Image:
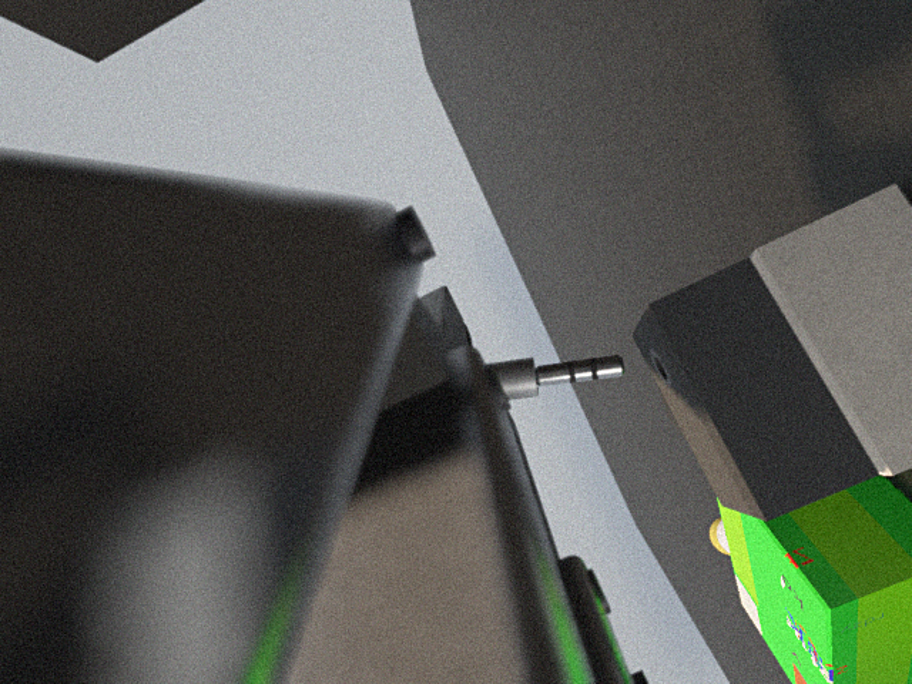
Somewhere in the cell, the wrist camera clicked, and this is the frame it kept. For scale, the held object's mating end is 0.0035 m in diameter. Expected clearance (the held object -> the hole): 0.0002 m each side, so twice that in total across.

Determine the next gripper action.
Tilt the held object's tail end 17 deg toward the bottom of the picture and 2 deg toward the viewer, pivoting on its tip. Shift the held object 2.8 mm toward the bottom of the picture and 6.6 mm toward the viewer. Then push it straight in.
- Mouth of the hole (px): (661, 368)
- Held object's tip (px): (623, 364)
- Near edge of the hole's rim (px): (663, 367)
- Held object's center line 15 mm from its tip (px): (529, 377)
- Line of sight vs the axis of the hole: 79 deg
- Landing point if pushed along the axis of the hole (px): (644, 355)
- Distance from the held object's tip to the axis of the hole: 7.2 mm
